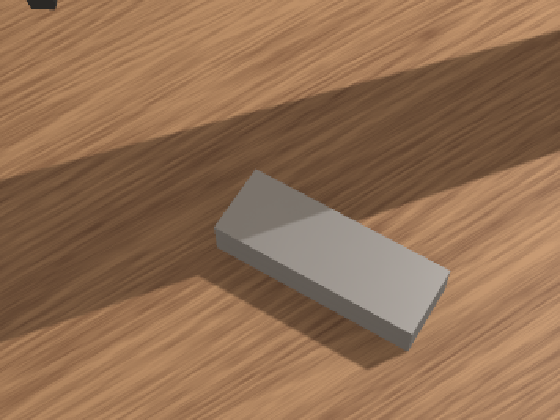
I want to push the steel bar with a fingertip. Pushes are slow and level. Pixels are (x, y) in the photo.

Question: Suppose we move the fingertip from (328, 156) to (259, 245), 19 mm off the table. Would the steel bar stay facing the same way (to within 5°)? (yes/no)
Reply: no
